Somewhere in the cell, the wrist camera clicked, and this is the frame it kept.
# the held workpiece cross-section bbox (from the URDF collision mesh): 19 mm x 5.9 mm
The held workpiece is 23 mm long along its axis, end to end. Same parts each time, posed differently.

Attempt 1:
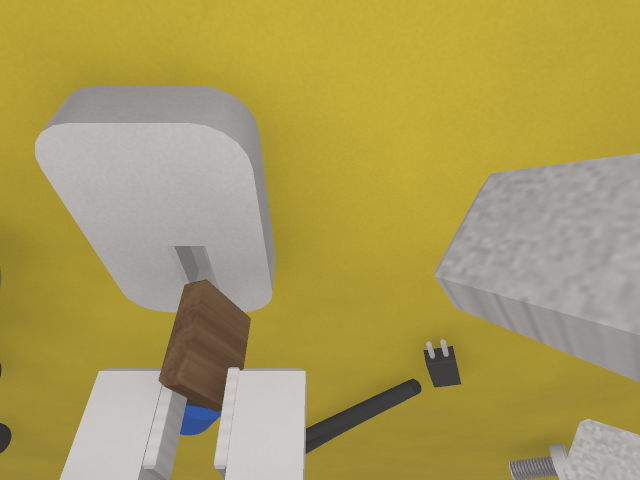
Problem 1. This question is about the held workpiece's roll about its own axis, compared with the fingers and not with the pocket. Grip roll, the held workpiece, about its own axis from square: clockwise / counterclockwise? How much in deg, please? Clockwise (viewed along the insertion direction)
23 deg counterclockwise
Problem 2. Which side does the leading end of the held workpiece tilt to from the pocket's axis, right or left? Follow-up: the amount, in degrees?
1 deg right
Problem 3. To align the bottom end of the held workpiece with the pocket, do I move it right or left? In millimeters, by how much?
7 mm left
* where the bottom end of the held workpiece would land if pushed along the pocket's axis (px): (224, 275)

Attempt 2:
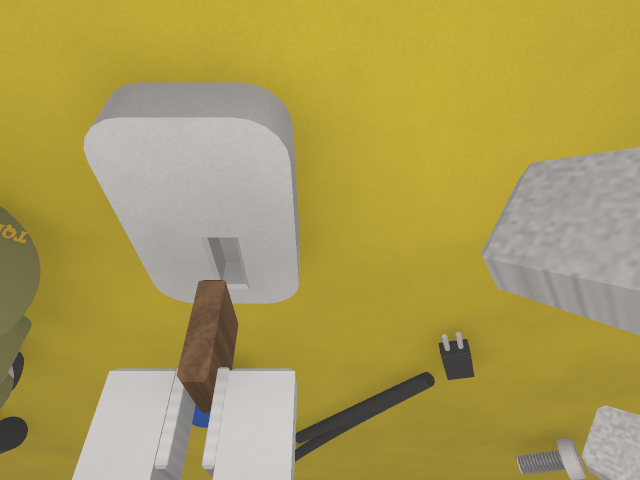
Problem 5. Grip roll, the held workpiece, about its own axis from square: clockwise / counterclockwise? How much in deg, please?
0 deg
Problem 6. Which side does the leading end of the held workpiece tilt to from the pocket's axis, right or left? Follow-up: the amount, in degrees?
0 deg
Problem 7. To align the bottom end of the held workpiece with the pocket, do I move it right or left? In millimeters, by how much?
0 mm
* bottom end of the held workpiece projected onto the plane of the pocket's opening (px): (227, 265)

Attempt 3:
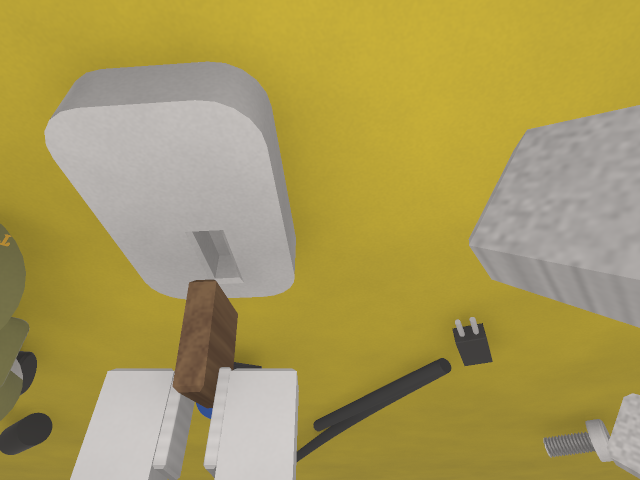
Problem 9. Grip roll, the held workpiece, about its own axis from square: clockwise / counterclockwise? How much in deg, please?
4 deg counterclockwise
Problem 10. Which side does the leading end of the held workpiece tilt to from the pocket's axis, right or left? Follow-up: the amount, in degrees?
3 deg left
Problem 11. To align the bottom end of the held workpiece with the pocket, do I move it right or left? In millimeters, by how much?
1 mm left
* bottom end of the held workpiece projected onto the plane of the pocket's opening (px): (221, 264)

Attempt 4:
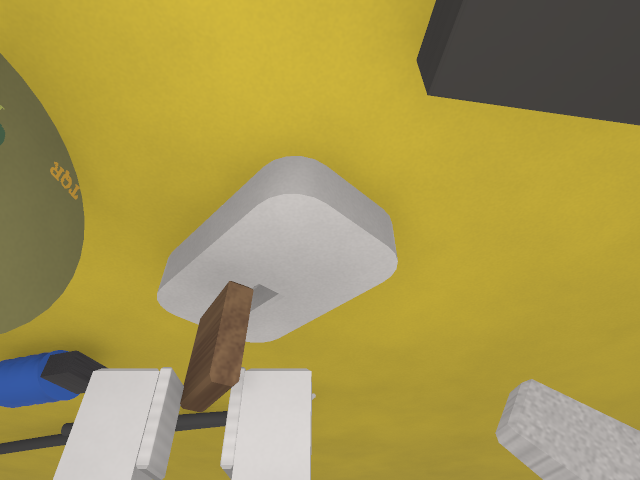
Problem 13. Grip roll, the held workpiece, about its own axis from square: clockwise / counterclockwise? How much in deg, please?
32 deg clockwise
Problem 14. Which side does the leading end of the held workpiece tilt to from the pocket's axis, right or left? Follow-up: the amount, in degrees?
1 deg right
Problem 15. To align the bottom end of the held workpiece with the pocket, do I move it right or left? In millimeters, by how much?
5 mm right
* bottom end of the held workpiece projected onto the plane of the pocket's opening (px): (230, 278)

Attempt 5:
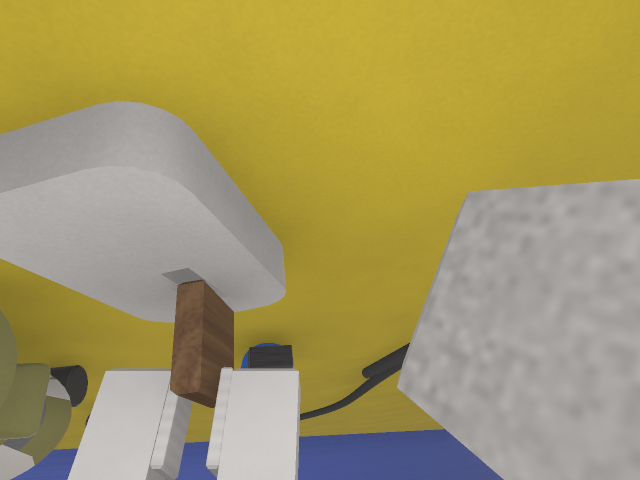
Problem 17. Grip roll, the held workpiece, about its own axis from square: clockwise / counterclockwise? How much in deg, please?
9 deg counterclockwise
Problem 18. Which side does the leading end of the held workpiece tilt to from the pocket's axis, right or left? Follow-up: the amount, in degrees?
0 deg
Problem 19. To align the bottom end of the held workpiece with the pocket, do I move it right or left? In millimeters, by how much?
3 mm left
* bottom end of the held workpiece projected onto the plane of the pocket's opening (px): (208, 293)

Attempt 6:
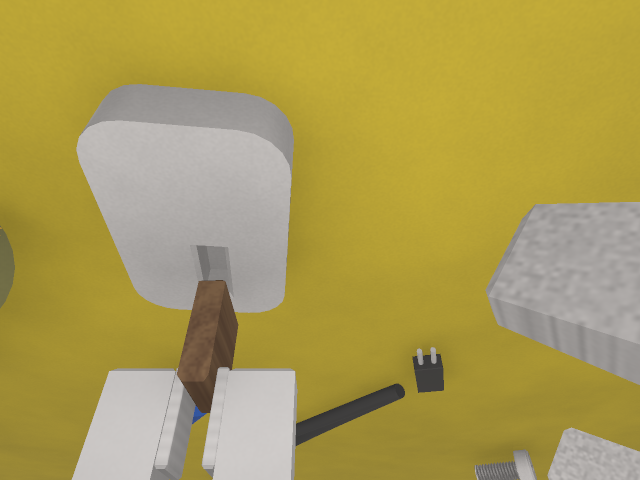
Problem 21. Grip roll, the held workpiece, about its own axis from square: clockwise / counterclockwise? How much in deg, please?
0 deg
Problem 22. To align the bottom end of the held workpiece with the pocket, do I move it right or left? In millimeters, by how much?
3 mm left
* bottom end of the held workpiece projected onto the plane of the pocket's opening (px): (225, 274)
